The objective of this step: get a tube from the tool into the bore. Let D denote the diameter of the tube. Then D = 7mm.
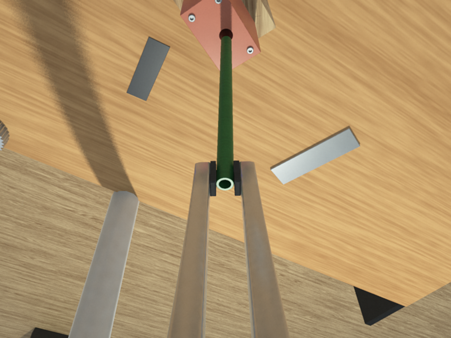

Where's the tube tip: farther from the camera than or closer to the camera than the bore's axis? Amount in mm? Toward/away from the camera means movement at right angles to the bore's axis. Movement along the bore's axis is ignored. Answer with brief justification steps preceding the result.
Tip at (226, 41), bore at (226, 35)
Gap along the axis ≈ 4.7 mm
Pushed straight in, it lands at (226, 38)
Its miss has a component of 3.0 px farther from the camera
Scale that way ≈ 1.48 px/mm
Offset = 3.0 / 1.48 = 2.0 mm
So: farther, 2.0 mm
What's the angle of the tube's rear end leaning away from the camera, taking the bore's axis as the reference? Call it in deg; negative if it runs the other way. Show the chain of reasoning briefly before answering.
If it were straight, the tube would be seen about 22° from end-on
It's seen about 23° from end-on
Its rear end leans 23 - 22 = 1° farther from the camera, so its tip points closer to the camera
So: 1
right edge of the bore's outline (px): (232, 35)
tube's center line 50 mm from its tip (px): (225, 77)
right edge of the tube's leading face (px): (231, 41)
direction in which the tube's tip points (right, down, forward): [0.01, -0.66, 0.75]
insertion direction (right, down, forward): [-0.01, -0.65, 0.76]
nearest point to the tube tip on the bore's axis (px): (226, 38)
